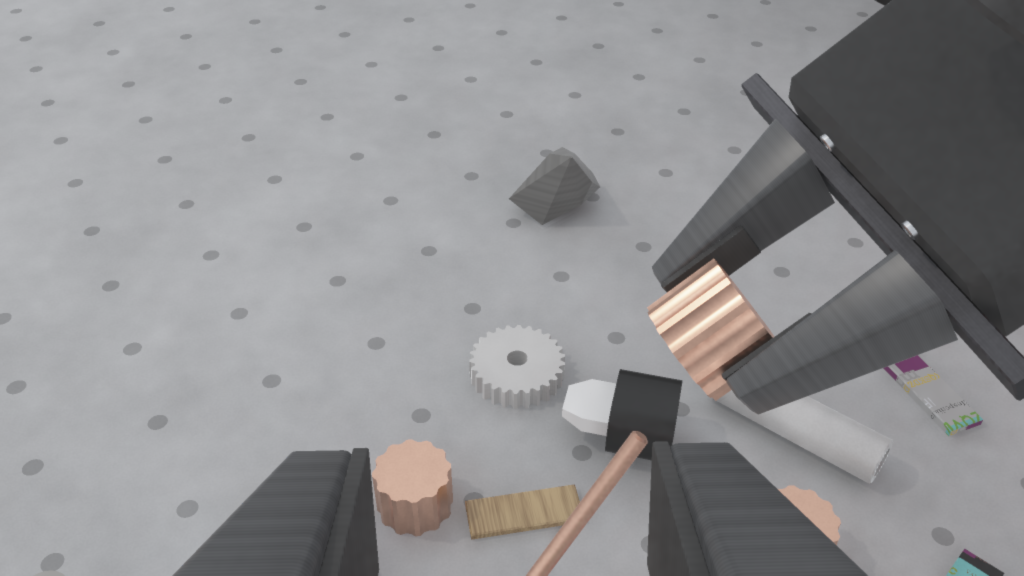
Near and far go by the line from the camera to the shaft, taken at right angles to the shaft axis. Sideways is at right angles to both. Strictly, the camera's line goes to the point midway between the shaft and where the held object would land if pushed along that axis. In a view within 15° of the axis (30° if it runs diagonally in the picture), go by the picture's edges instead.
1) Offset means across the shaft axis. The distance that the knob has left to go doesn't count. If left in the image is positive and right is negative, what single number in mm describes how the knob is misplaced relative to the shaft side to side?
+4.5 mm
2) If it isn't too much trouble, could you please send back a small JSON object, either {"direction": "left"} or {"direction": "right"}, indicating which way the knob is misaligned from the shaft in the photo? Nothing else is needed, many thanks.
{"direction": "left"}
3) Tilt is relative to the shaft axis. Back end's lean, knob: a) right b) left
a
